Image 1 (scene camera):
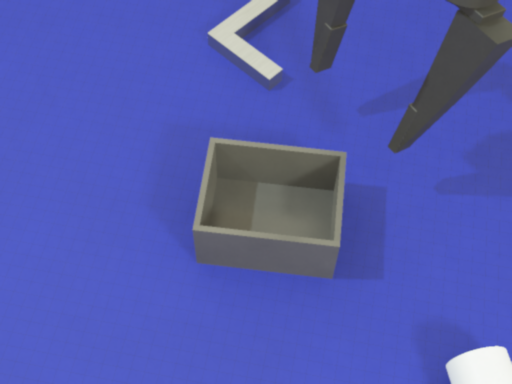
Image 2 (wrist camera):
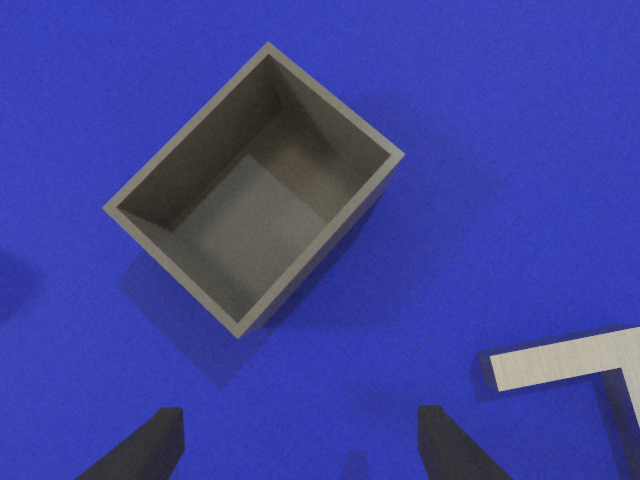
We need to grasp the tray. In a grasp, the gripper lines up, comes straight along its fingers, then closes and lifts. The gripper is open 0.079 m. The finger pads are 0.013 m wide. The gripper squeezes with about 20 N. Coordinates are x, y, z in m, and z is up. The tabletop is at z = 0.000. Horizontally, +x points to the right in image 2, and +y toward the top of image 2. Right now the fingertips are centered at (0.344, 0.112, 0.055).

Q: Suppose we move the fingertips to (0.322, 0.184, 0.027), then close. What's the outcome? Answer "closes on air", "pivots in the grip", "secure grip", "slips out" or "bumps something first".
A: bumps something first

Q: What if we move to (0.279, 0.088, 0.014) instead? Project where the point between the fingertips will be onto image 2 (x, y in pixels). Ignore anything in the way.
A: (160, 452)

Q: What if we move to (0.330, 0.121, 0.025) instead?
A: (272, 381)

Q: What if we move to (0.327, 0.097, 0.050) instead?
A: (252, 467)

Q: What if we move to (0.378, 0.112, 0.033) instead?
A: (392, 408)
